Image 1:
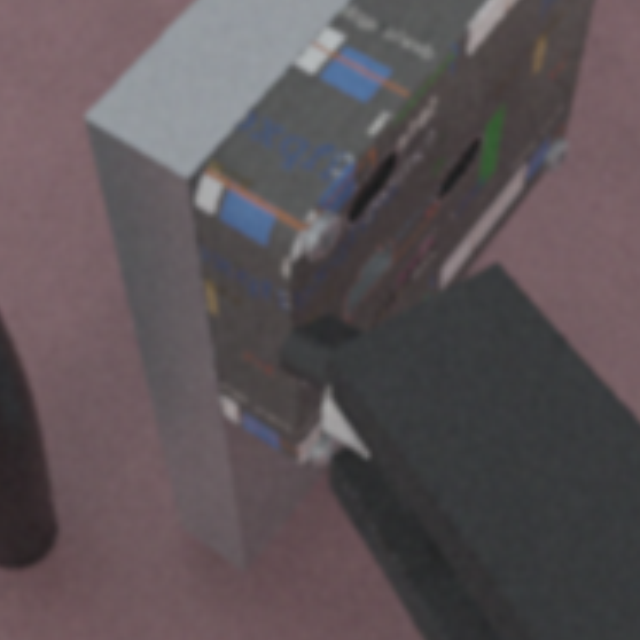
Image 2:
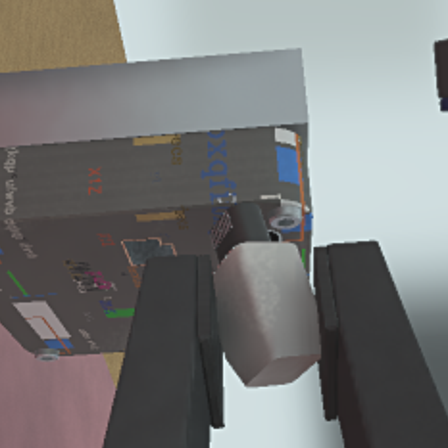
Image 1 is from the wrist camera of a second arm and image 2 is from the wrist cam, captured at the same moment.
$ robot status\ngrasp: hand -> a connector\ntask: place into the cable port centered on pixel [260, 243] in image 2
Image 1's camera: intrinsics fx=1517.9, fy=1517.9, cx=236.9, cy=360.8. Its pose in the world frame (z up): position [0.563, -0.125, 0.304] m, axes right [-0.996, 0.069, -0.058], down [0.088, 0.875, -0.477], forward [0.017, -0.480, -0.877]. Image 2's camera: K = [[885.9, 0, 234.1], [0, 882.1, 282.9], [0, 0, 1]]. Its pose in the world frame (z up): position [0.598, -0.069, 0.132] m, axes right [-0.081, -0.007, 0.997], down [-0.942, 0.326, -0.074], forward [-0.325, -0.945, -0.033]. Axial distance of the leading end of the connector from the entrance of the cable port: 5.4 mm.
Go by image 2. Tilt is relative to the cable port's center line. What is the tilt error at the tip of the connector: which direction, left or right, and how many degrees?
Left, 12.7°

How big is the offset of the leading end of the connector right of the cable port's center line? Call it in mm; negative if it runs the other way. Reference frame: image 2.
-5

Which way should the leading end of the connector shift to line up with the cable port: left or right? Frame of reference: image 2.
Right

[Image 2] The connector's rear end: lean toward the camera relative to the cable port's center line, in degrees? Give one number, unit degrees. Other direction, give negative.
+3.3

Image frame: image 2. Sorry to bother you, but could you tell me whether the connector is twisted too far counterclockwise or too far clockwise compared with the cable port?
Clockwise

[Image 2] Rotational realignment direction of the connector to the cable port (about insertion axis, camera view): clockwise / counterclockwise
counterclockwise

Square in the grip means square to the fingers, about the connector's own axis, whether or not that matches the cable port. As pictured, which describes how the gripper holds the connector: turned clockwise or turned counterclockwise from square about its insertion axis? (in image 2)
It's held turned clockwise from square.

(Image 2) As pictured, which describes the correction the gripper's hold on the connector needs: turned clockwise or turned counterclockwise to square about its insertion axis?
It needs to be turned counterclockwise.

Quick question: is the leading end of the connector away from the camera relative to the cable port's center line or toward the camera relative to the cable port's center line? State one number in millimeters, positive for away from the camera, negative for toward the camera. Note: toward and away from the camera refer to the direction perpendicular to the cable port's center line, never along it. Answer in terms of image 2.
-23

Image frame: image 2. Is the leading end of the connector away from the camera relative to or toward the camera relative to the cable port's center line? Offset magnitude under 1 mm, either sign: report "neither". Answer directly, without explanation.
Toward
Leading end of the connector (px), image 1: (306, 342)
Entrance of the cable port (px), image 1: (372, 187)
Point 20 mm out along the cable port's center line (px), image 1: (497, 258)
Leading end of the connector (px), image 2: (234, 219)
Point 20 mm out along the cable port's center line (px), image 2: (267, 335)
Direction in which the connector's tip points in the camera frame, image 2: [-0.27, -0.87, 0.42]
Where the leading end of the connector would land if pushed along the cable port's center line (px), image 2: (232, 193)
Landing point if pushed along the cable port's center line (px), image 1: (274, 322)
